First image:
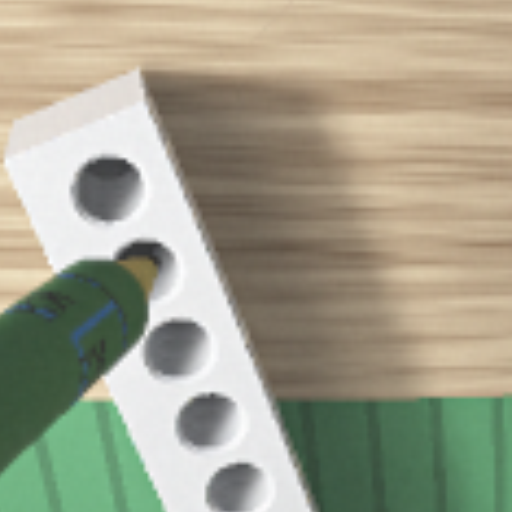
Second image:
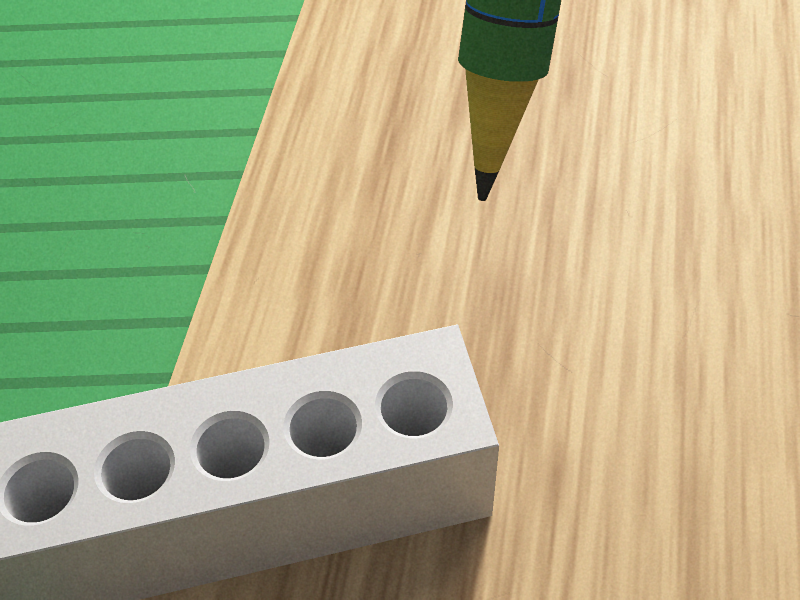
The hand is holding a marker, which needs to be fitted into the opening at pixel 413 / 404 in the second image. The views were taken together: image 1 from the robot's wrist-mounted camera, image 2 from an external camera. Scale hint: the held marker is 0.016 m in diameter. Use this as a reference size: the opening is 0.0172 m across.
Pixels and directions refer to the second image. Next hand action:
Swing the marker's back end 6° left and 22° toward the camera, pivoting on its leading end. Move the marker 14.2 mm left and 8.3 mm away from the camera. Then guide it straight in.
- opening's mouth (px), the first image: [110, 191]
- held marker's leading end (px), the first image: [156, 260]
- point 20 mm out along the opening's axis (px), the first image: [112, 217]
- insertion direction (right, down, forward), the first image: [0.04, -0.31, 0.95]
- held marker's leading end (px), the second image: [482, 199]
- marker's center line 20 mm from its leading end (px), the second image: [497, 98]
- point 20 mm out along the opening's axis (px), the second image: [412, 361]
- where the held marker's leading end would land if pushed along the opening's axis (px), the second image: [469, 433]
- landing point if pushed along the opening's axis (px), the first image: [136, 132]
